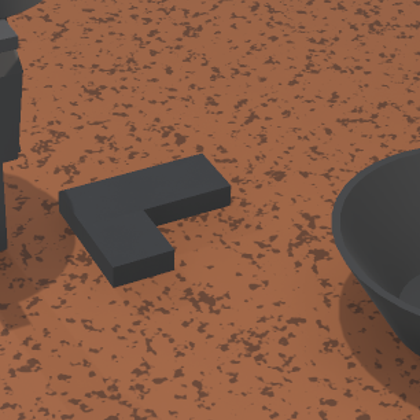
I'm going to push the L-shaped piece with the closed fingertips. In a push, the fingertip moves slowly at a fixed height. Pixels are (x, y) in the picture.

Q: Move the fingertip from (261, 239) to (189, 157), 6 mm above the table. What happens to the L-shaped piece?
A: It slides, and turns counterclockwise by about 45° (seen from above).
